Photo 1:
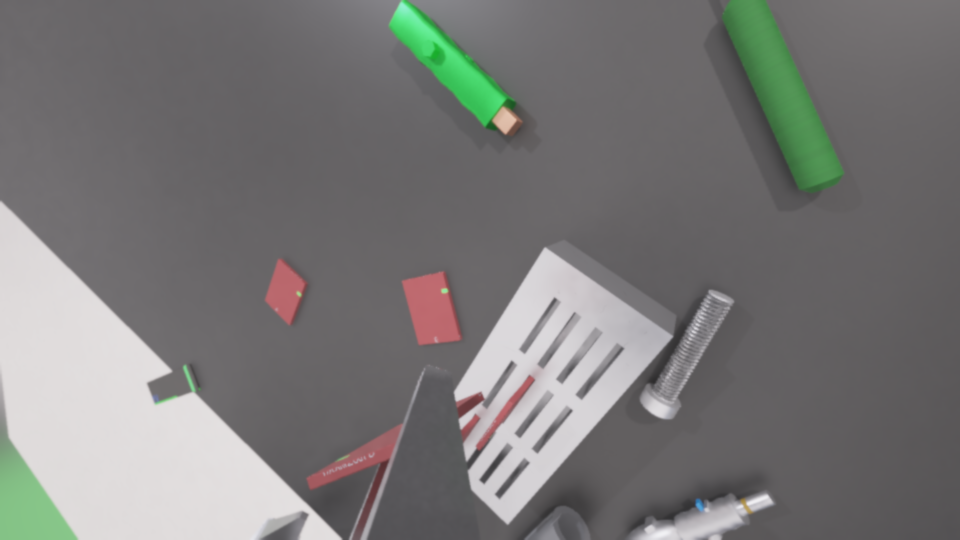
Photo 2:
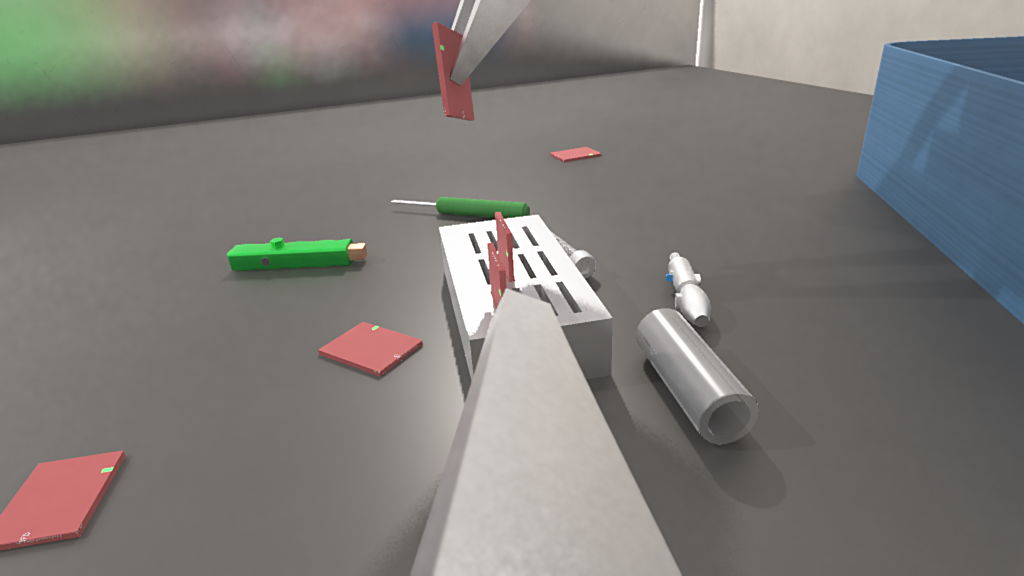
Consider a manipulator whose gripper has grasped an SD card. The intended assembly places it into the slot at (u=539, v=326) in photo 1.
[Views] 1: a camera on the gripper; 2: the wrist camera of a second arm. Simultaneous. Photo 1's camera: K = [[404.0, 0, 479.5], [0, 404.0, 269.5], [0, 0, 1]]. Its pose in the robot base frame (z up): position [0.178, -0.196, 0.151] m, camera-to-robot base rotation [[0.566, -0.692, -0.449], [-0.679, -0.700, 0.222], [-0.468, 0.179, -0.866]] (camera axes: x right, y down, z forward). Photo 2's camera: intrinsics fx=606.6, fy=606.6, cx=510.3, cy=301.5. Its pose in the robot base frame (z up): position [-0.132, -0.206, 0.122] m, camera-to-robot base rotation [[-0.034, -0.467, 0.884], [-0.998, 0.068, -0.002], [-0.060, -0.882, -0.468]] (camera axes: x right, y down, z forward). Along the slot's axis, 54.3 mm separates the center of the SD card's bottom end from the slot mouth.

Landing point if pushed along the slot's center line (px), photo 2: (472,250)

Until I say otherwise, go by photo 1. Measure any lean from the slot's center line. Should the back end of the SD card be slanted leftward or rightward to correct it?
It should be slanted leftward.

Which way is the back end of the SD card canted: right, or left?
It's canted right.

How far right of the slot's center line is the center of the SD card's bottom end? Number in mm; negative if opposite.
-5.4

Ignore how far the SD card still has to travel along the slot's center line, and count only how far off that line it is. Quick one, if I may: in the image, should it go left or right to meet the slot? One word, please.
right

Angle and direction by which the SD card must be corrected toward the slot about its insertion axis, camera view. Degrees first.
28.8° counterclockwise
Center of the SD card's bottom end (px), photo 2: (460,118)
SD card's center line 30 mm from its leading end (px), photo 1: (369,458)
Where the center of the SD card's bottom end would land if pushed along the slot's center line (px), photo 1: (524,339)
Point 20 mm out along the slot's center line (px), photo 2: (470,198)
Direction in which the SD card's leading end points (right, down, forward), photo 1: [0.31, 0.08, 0.95]

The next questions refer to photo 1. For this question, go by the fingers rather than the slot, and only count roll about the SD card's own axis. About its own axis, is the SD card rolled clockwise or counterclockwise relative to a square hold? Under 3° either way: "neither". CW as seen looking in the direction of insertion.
Clockwise
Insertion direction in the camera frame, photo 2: [0.06, 0.88, 0.47]
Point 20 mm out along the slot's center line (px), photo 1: (516,346)
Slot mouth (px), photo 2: (474,243)
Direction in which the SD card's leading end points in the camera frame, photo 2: [0.12, 0.98, 0.18]
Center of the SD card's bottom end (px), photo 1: (440,412)

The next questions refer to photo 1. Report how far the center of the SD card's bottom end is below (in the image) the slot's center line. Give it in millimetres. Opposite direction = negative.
5.6

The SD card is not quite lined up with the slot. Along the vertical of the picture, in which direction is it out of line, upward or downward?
Downward

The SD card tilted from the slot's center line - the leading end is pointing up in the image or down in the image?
Down

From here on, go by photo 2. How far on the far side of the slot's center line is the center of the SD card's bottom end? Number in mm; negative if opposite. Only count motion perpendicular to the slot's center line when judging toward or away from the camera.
-7.7

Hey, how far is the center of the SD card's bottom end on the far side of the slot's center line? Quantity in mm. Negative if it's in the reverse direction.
-7.7

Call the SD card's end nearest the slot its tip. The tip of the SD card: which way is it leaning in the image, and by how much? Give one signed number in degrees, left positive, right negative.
-2.0°

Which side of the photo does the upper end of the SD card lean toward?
The left.
